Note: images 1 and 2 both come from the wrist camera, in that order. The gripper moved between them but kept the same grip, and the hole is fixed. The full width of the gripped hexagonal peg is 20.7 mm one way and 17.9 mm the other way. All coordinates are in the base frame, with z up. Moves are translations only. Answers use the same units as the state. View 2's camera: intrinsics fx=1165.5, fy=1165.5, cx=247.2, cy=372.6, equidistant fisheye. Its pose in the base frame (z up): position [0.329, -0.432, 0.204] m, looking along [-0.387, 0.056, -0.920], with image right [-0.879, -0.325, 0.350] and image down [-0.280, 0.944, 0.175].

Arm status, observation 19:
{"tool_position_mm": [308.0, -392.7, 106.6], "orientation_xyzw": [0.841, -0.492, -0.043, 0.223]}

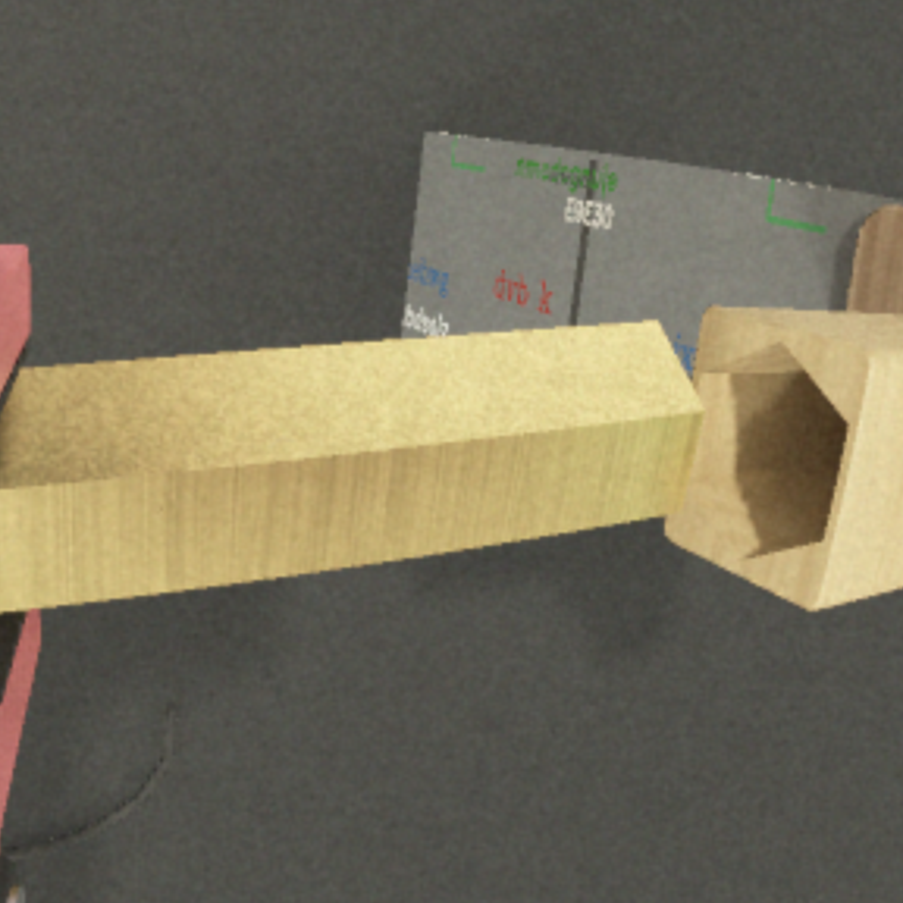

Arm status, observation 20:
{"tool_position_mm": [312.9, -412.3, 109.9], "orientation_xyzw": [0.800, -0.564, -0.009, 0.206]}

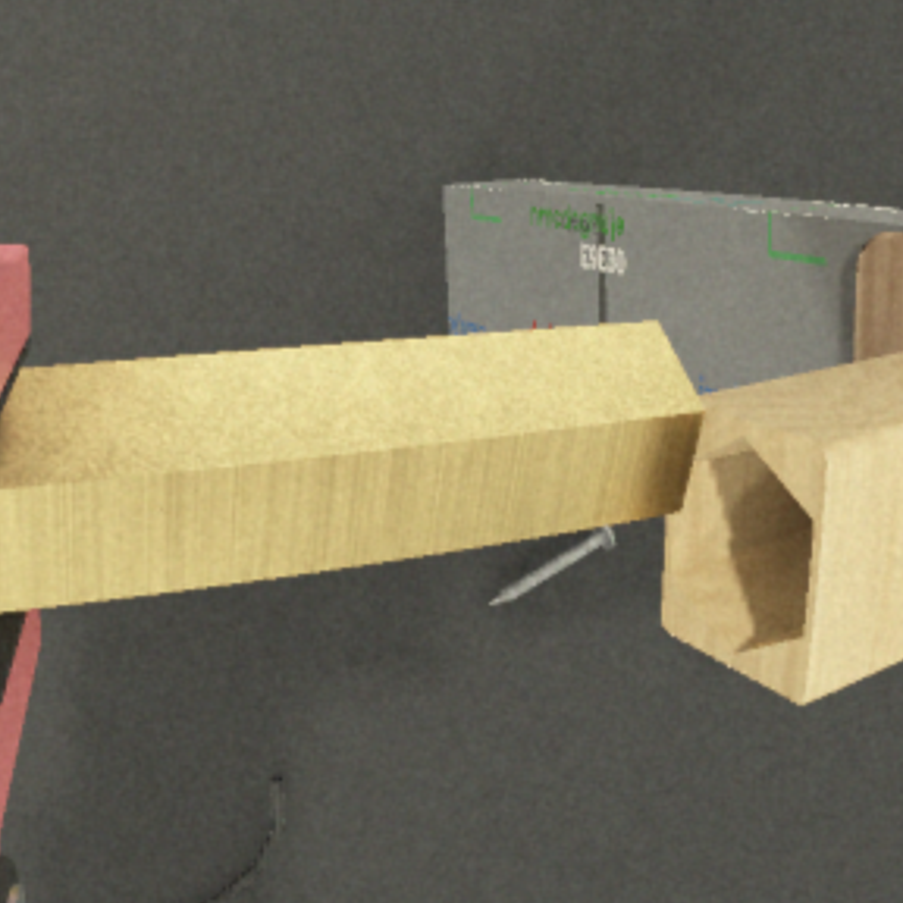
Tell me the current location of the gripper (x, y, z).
[312.9, -412.3, 109.9]

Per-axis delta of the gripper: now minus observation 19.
[4.9, -19.6, 3.3]

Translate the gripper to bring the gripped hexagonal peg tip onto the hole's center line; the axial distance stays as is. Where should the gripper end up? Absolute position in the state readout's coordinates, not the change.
[308.5, -402.6, 121.0]
